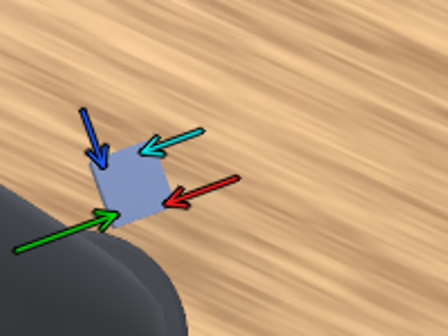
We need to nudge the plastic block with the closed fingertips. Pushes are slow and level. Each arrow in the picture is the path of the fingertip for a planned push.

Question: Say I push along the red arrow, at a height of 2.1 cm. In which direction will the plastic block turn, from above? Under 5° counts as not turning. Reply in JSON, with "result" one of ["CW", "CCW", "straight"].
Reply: {"result": "CW"}
